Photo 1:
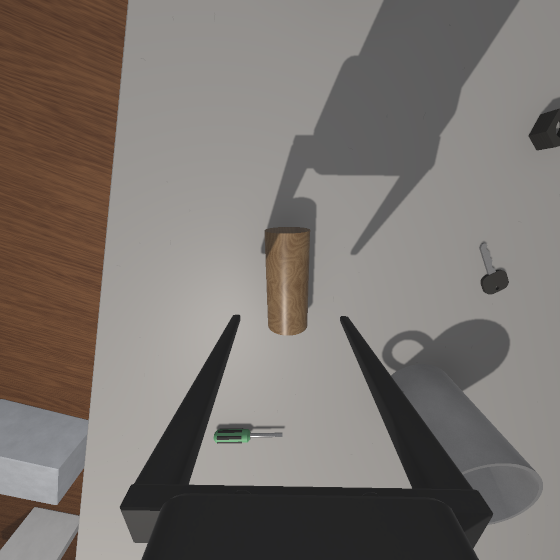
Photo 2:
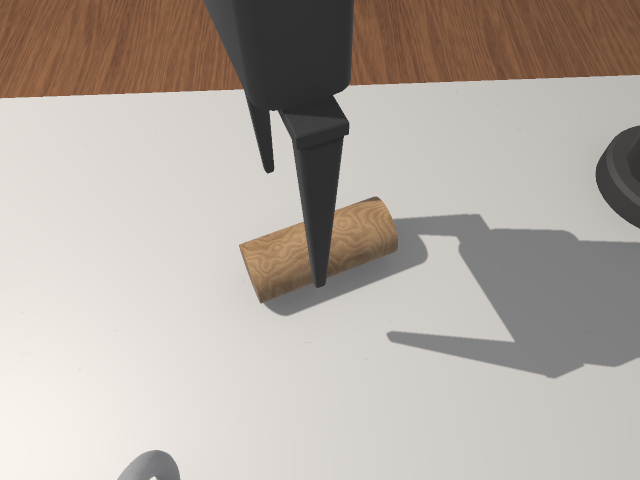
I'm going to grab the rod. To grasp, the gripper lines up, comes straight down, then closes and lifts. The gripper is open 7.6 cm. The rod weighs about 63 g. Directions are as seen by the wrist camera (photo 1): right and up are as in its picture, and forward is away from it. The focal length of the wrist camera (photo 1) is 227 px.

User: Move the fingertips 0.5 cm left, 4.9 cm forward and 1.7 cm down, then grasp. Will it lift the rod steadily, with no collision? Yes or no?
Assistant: No

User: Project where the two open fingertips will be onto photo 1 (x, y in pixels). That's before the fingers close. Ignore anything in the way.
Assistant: (244, 325) and (322, 326)

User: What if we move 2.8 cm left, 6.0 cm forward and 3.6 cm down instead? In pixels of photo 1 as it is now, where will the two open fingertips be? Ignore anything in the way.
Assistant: (223, 343) and (297, 344)

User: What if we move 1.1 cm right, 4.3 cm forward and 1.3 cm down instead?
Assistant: (259, 324) and (339, 325)

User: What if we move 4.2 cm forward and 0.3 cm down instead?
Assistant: (248, 312) and (328, 314)

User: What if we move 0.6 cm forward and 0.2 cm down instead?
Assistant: (242, 319) and (337, 320)
